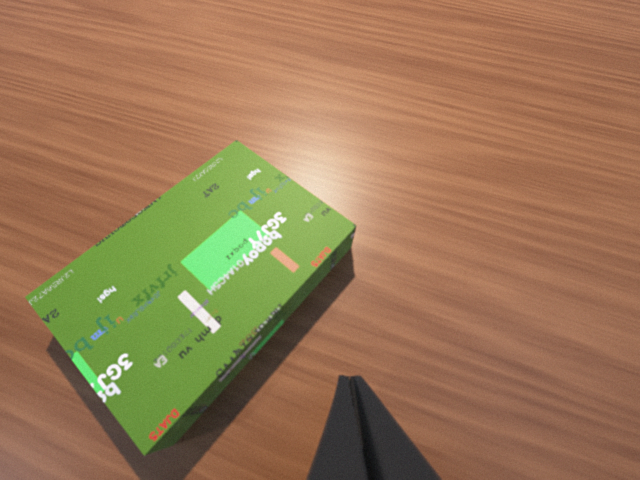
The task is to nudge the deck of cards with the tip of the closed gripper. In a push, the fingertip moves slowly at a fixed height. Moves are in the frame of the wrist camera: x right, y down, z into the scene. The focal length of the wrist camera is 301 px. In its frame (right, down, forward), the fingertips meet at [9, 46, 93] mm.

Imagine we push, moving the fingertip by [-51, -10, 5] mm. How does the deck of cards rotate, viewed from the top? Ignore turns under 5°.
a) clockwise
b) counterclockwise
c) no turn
a
